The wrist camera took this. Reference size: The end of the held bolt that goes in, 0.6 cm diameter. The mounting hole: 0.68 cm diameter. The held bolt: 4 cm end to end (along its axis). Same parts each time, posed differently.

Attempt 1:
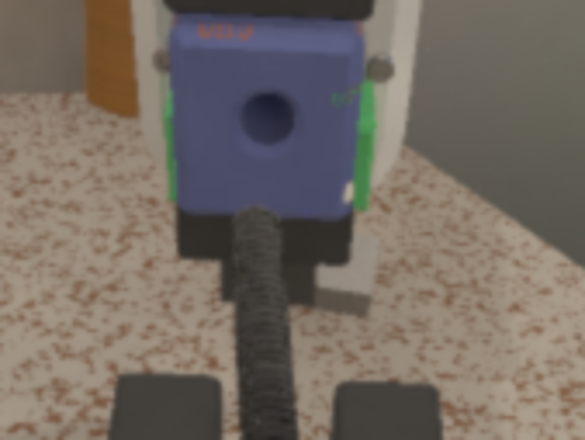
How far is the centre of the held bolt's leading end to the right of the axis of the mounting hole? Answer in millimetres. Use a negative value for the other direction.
-0.6
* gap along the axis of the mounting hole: 17.5 mm

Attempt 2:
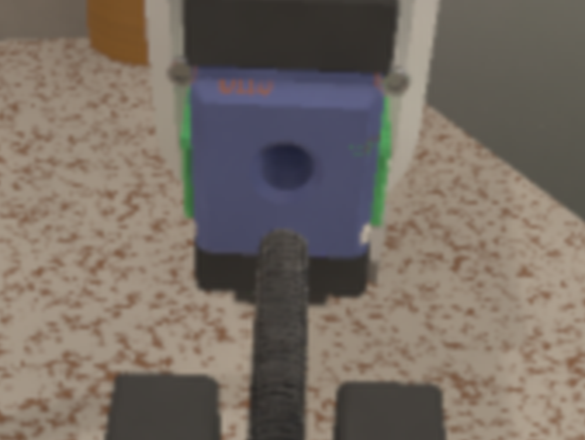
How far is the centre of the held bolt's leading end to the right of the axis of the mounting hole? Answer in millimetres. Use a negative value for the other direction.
0.0
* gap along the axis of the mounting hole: 14.4 mm

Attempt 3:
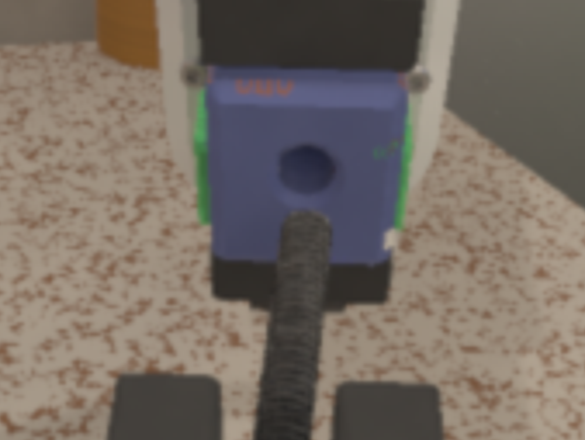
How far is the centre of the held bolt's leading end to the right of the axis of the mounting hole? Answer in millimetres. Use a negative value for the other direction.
0.2
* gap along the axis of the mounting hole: 9.3 mm

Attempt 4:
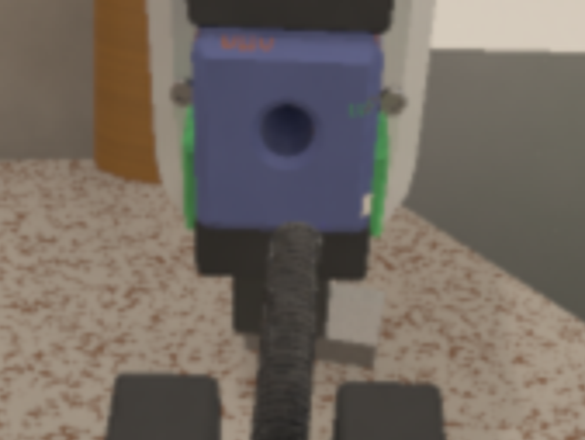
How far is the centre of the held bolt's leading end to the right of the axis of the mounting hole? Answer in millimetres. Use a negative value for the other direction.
1.5
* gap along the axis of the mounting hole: 18.1 mm

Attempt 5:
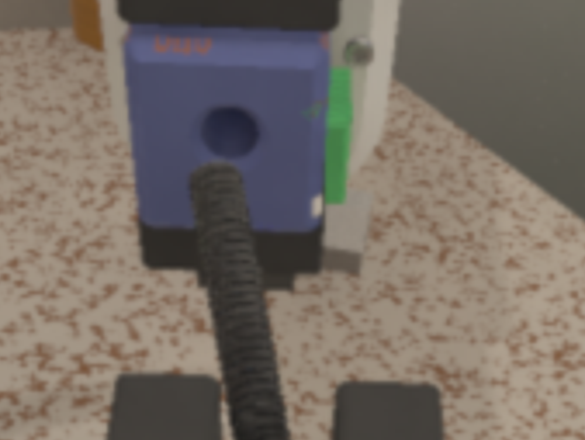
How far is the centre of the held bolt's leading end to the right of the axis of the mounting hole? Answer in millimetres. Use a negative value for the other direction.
-1.2
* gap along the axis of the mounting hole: 12.5 mm

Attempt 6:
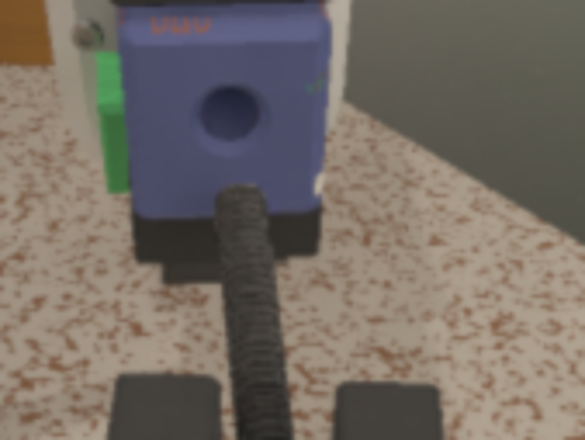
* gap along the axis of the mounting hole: 9.3 mm

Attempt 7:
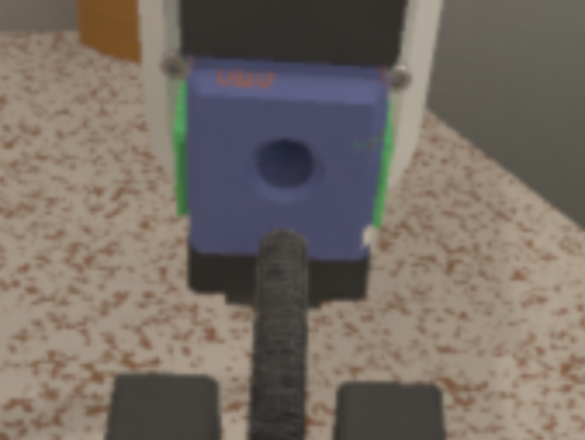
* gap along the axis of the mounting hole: 9.1 mm

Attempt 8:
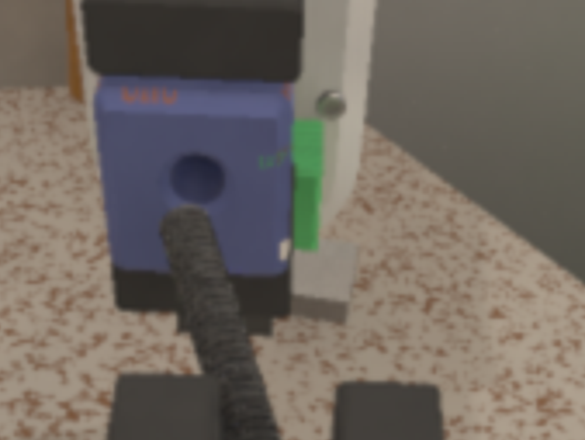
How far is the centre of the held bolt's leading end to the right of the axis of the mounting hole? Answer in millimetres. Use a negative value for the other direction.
-0.8
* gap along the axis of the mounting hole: 11.3 mm
